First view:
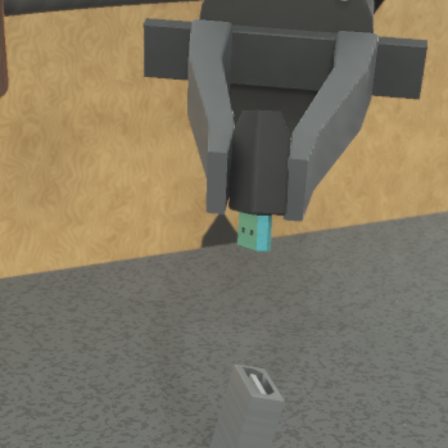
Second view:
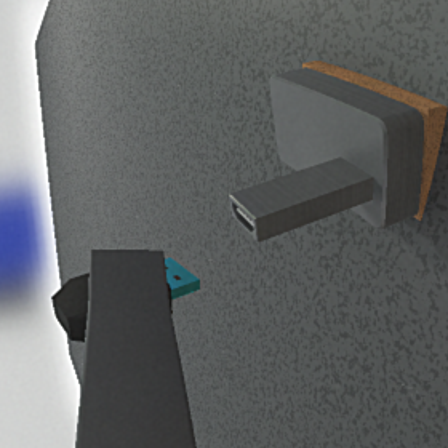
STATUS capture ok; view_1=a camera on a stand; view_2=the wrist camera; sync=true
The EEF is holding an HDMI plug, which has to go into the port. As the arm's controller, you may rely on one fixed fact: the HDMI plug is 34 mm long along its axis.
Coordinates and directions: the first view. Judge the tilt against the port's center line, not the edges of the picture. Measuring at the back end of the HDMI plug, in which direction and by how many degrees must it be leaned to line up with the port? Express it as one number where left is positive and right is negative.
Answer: -14°
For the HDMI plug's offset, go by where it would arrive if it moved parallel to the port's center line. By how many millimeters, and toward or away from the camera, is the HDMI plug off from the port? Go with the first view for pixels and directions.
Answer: 18 mm away from the camera.
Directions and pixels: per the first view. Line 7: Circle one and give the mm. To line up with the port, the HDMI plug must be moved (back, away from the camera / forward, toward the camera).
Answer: Forward, toward the camera, 18 mm
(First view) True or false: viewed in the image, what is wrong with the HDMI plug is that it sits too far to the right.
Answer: False
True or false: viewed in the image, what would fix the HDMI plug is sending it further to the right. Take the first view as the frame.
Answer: True
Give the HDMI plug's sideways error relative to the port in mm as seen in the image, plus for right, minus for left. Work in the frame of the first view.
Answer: -10 mm
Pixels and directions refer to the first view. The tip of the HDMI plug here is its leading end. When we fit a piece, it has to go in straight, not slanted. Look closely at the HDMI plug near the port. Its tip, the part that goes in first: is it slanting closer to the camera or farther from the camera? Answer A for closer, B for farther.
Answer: A
